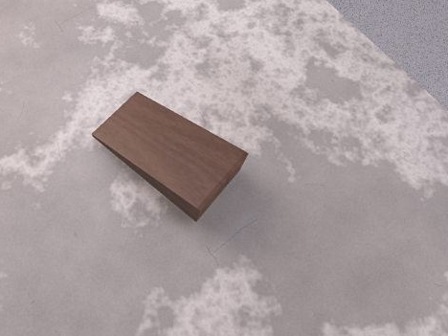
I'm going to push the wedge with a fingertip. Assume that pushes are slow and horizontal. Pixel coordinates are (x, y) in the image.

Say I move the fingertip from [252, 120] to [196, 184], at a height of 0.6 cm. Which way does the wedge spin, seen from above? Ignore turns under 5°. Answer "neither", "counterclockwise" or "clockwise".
clockwise
